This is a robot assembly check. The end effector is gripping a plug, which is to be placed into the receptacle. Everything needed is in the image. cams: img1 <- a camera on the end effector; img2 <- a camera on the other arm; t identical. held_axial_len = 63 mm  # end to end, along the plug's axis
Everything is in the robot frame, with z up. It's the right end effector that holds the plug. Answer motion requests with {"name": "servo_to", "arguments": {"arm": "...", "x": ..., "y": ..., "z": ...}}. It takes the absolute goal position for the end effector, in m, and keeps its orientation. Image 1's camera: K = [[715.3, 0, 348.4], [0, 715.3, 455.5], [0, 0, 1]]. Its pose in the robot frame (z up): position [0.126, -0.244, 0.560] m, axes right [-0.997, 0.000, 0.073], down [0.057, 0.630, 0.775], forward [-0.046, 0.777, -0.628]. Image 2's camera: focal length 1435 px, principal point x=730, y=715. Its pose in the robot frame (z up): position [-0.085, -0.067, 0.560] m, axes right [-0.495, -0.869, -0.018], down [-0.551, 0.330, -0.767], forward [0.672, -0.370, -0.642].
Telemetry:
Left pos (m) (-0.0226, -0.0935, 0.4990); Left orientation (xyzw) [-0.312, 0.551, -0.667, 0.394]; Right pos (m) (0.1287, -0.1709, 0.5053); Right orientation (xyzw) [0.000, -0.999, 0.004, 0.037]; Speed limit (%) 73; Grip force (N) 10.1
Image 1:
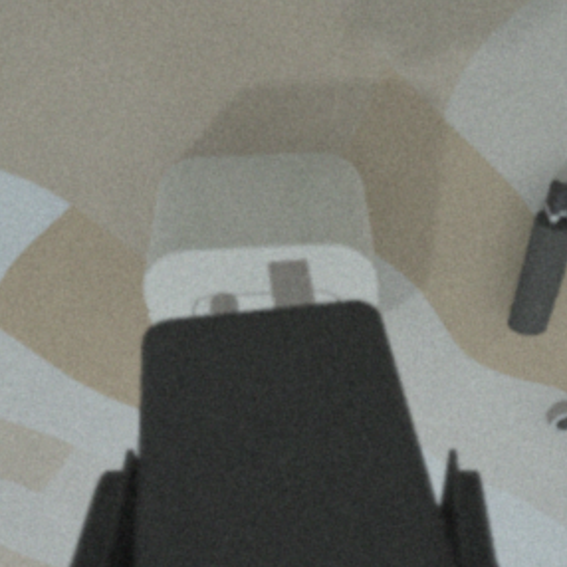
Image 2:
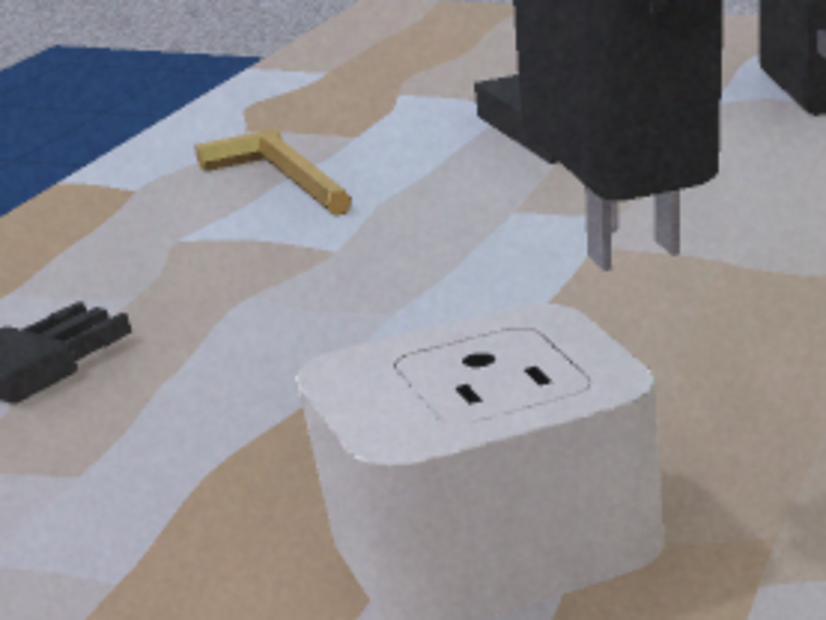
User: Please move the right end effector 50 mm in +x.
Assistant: {"name": "servo_to", "arguments": {"arm": "right", "x": 0.1787, "y": -0.1709, "z": 0.5053}}
